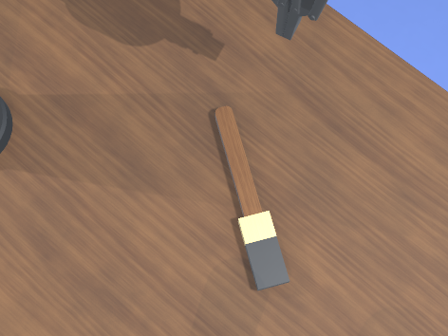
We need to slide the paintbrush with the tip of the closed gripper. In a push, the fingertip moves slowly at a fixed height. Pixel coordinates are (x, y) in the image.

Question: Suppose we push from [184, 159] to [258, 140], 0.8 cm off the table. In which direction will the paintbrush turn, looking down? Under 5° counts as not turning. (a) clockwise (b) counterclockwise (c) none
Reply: a
